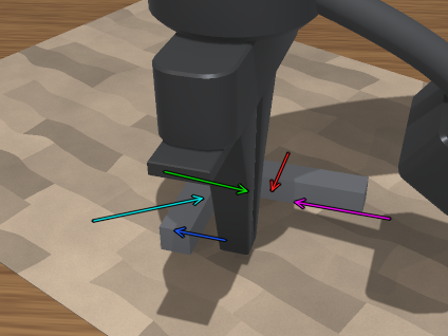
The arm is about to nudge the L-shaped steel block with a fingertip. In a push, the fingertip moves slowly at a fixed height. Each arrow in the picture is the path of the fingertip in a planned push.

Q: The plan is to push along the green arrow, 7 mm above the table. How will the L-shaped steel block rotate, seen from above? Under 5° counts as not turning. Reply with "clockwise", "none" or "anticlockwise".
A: none

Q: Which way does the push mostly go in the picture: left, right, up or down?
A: right
